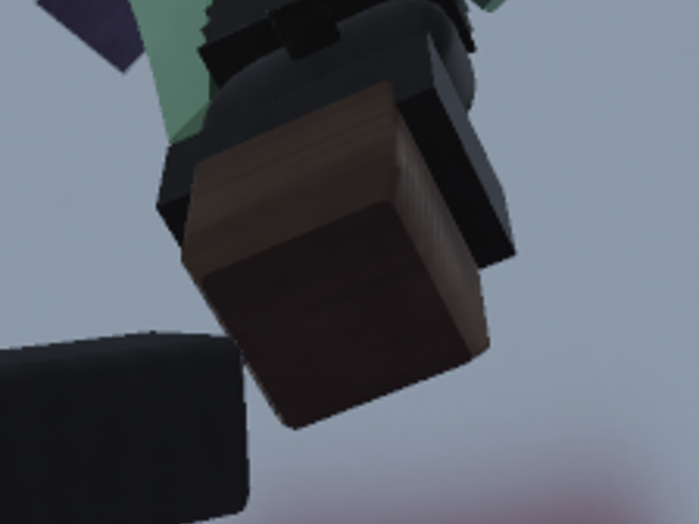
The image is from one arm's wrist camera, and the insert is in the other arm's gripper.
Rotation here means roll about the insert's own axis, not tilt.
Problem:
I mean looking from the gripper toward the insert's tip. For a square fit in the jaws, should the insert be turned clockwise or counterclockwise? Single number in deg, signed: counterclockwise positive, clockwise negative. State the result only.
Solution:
-21
